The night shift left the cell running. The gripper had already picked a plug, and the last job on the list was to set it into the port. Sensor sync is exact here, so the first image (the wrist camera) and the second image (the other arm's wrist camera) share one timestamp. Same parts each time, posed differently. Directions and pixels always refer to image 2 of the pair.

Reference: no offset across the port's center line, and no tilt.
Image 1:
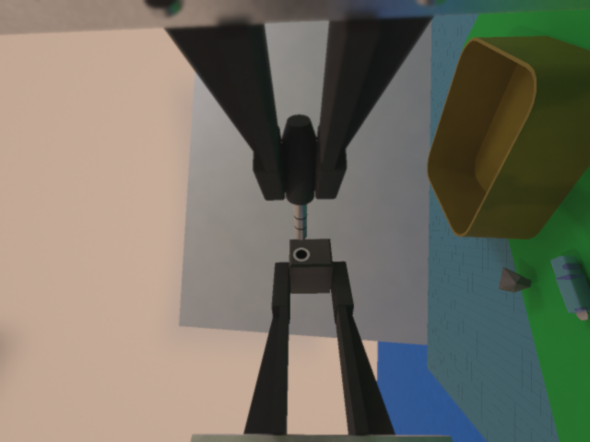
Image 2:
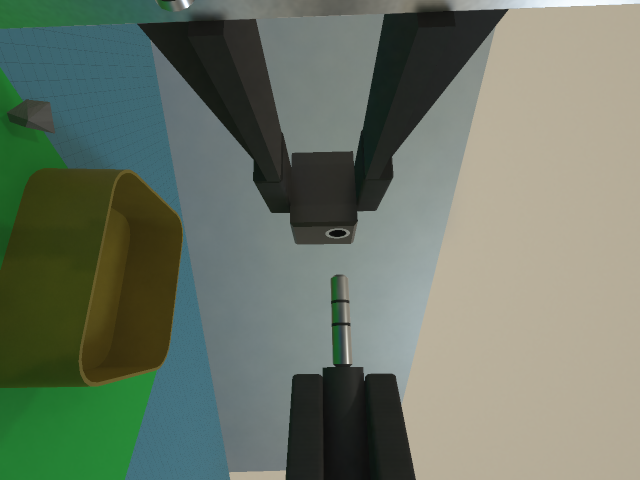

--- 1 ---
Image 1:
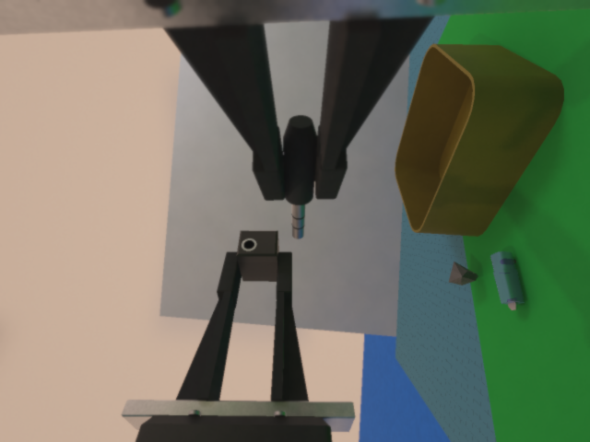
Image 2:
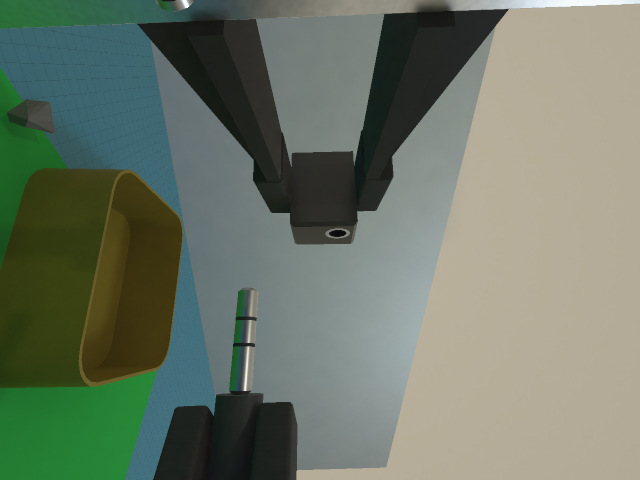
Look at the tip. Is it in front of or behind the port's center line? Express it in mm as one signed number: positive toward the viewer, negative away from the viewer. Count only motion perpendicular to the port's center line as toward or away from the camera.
7.9
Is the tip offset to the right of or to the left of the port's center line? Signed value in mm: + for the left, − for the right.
30.5
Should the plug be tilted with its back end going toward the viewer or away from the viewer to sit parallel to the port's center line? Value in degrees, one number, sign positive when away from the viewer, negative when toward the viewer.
0
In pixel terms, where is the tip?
(248, 289)
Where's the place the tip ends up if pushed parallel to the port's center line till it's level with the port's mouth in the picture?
(253, 222)
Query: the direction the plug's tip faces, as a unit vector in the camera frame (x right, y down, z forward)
[-0.01, -0.92, 0.40]

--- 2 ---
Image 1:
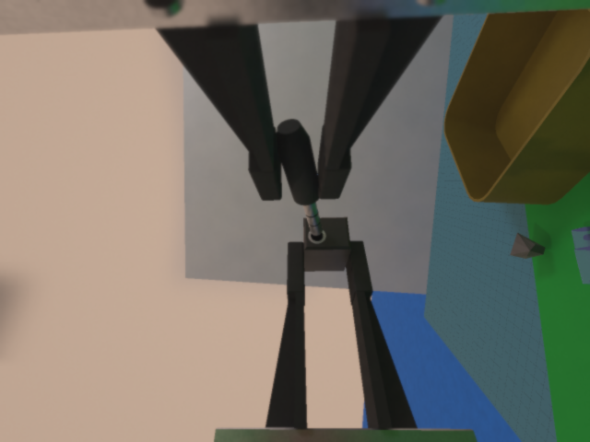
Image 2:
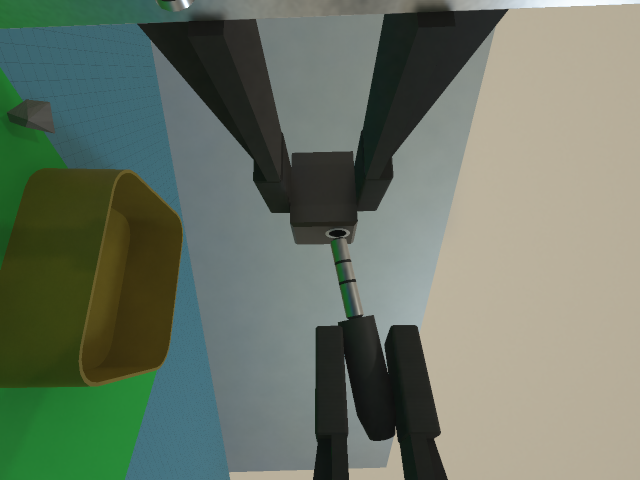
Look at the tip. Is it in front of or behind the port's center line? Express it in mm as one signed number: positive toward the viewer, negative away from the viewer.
-1.7
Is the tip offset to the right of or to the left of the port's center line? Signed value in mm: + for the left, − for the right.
0.1
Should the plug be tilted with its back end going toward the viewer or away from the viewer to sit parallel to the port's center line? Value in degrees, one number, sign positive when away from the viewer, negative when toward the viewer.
-7
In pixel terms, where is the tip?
(337, 239)
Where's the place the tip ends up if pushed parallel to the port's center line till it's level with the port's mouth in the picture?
(337, 235)
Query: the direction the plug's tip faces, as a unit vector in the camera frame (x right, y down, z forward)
[-0.19, -0.93, 0.30]
